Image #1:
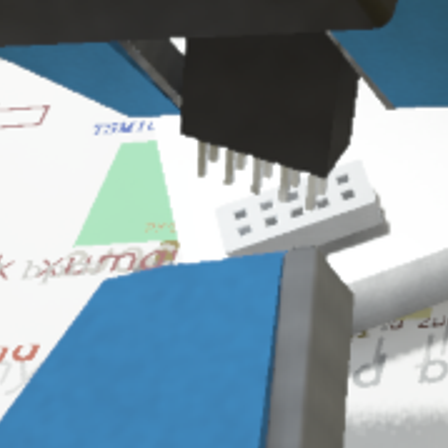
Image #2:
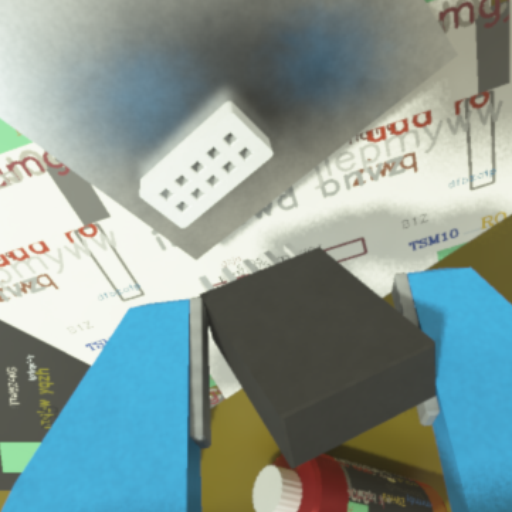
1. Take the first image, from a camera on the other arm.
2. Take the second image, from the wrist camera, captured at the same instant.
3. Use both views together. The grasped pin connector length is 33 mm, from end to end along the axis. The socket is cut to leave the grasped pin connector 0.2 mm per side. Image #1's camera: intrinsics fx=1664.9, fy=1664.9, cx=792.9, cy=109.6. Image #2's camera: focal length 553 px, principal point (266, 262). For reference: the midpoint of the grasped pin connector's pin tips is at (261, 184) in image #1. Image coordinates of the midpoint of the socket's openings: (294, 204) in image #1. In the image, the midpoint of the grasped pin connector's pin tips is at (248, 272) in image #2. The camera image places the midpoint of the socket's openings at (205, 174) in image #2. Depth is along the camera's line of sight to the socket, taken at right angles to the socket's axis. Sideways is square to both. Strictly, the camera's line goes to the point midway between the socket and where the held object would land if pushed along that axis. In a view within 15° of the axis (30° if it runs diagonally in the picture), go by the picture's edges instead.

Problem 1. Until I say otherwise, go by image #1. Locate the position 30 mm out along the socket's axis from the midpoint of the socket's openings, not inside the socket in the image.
(225, 27)

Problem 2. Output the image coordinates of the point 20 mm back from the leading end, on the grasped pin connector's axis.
(275, 49)

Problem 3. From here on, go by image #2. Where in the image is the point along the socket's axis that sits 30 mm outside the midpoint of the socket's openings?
(218, 310)

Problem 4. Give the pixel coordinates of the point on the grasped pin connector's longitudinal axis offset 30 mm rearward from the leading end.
(352, 391)

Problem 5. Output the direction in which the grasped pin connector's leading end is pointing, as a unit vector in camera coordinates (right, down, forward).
[-0.40, -0.42, 0.81]

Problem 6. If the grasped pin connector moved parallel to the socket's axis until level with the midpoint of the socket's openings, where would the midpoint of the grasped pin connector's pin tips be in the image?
(239, 220)

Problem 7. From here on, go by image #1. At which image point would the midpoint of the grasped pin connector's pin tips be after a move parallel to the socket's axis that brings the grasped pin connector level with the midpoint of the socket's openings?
(292, 259)

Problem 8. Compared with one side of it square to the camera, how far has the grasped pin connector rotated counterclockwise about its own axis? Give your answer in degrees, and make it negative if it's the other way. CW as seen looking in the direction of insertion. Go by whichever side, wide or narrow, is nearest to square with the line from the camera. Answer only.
-20

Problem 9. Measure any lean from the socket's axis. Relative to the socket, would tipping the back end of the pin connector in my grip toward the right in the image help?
No

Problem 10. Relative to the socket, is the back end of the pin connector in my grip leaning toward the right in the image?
Yes

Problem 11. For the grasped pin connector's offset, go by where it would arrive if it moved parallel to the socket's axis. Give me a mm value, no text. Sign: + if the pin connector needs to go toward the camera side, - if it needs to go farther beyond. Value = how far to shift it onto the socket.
-10.4

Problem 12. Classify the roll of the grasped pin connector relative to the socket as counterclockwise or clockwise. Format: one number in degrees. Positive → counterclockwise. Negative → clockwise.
-33

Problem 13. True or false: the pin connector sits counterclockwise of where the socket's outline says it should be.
False.

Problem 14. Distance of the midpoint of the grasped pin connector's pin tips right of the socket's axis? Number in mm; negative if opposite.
-2.9

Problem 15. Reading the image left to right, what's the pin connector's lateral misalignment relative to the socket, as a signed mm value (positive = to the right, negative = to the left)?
-2.9 mm

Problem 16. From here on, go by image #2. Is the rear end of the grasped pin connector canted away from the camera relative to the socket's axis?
no

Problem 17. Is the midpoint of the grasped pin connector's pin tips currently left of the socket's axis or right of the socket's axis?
right

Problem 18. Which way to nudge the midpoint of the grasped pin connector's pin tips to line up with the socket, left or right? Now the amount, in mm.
left, 4.6 mm
